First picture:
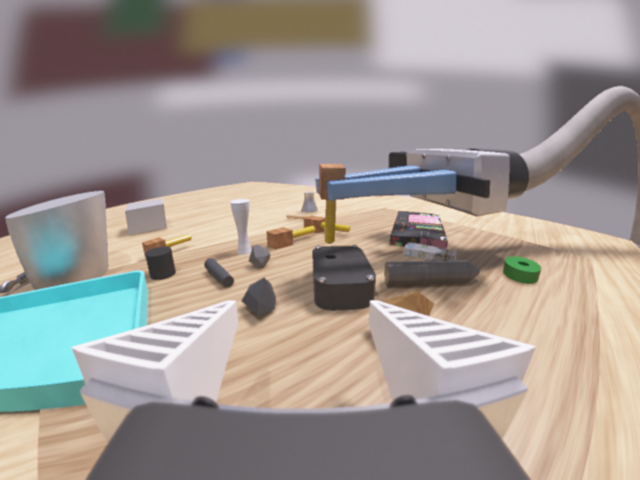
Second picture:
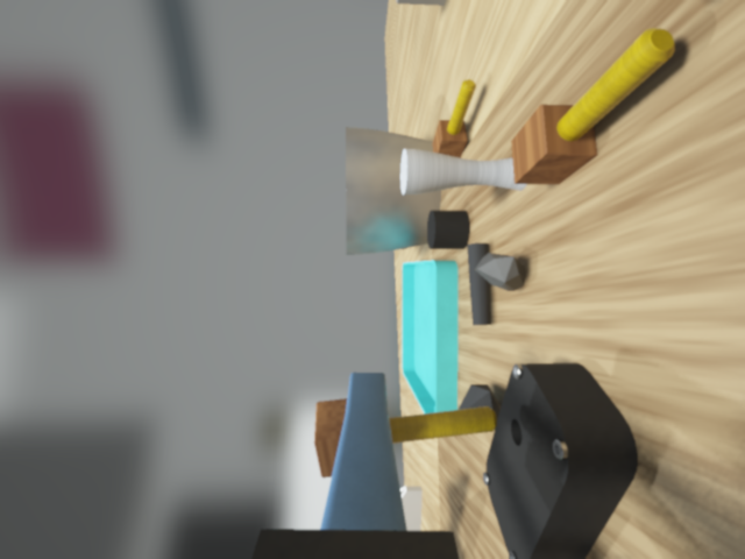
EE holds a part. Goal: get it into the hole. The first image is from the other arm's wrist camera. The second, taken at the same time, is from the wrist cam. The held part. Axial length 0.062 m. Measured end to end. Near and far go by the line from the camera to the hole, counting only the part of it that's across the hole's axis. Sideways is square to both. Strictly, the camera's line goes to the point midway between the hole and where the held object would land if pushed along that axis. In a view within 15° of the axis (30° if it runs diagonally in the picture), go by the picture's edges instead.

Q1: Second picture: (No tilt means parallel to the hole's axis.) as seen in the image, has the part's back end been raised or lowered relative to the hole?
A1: it's been lowered.
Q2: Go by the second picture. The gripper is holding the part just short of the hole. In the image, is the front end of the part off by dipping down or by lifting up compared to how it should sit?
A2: up
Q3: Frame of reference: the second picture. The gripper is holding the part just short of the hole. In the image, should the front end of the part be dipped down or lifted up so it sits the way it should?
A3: down
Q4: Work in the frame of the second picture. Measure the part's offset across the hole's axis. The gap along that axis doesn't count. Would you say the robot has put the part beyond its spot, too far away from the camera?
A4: No
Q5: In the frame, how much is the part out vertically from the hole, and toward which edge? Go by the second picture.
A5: 4.9 mm, toward the top edge
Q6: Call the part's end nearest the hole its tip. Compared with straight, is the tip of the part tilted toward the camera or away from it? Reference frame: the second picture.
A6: The tip is tilted 3° toward the camera.
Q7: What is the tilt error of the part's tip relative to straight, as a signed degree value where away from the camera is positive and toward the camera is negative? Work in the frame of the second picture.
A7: -3°
